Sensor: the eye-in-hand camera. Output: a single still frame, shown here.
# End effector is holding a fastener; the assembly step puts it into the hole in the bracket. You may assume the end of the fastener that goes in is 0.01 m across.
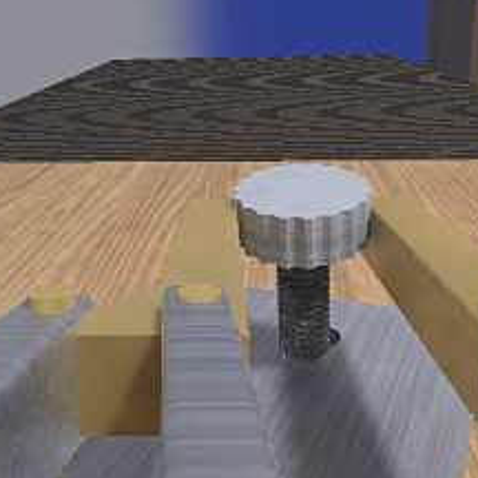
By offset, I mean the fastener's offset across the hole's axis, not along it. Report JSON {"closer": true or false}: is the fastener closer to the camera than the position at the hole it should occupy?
{"closer": true}
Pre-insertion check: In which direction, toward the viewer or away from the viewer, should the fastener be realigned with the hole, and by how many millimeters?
Away from the viewer, 10.6 mm
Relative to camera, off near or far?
Near
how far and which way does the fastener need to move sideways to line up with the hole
2.0 mm right
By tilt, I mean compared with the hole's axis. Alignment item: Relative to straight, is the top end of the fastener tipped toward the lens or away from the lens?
The top end is tipped 9° toward the lens.
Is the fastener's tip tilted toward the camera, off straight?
No.
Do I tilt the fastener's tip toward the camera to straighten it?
Yes.
